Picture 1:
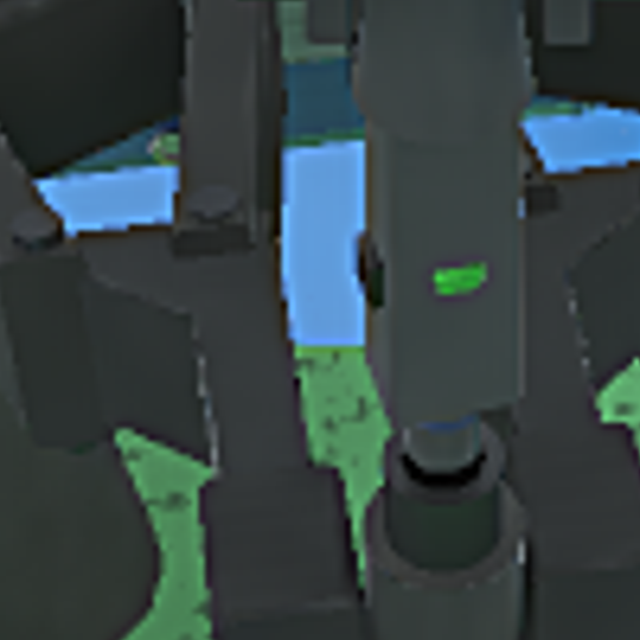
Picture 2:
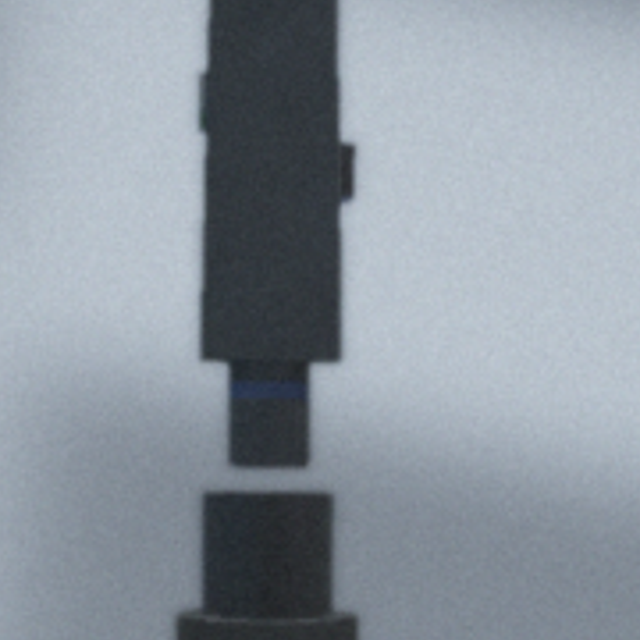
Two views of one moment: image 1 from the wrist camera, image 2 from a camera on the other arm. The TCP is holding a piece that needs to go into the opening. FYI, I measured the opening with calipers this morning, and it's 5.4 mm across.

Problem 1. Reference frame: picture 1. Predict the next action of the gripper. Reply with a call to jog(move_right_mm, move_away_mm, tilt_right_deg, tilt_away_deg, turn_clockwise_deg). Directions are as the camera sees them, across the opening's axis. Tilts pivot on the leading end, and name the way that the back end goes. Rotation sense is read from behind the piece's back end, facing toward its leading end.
jog(0.0, -0.1, 0, 0, 0)
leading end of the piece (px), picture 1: (442, 443)
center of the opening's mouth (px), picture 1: (443, 457)
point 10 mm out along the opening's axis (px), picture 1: (442, 355)
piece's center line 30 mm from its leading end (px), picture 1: (442, 90)
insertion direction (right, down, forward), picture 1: [0.00, 0.74, 0.67]
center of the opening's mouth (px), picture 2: (268, 491)
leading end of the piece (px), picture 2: (268, 468)
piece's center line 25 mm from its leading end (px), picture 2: (272, 37)
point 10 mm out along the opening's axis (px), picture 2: (269, 321)
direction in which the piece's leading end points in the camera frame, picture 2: [-0.01, 1.00, 0.07]
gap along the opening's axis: 1 mm
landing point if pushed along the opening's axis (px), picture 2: (268, 491)
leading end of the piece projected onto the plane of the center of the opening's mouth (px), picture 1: (442, 457)
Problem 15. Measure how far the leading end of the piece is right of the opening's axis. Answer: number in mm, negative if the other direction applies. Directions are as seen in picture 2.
0
